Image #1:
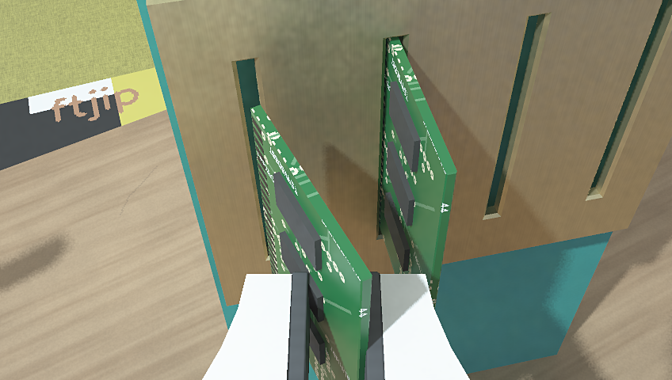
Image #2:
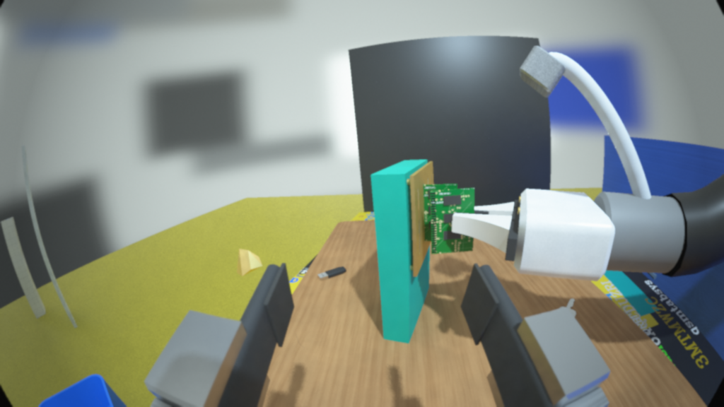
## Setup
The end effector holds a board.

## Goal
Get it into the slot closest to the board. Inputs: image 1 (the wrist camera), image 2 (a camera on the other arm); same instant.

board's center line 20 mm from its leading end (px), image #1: (317, 301)
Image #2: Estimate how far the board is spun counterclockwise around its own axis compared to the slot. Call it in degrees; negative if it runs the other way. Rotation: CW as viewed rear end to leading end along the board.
-1
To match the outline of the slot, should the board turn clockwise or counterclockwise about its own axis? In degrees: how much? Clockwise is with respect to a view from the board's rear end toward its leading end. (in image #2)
1° counterclockwise
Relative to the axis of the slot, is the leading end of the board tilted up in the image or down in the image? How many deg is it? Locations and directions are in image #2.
5° down
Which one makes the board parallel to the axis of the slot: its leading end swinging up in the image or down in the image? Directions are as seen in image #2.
up
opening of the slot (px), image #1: (262, 174)
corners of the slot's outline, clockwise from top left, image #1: (236, 64), (255, 61), (282, 255), (268, 258)
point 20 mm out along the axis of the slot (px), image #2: (444, 223)
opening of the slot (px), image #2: (419, 222)
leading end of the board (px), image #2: (431, 223)
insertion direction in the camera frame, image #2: [-0.91, 0.00, 0.42]
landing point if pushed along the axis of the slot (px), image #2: (419, 223)
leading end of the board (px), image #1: (268, 215)
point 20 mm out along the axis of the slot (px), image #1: (280, 261)
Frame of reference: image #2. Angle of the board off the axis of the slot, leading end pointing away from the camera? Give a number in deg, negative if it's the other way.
-14
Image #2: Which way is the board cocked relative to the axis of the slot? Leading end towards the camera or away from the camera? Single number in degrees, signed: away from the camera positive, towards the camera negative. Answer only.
-14
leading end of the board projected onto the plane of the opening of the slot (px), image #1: (260, 175)
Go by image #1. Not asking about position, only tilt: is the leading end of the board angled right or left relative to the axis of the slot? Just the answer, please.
left
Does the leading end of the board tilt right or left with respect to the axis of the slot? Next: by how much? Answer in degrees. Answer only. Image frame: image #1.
15° left
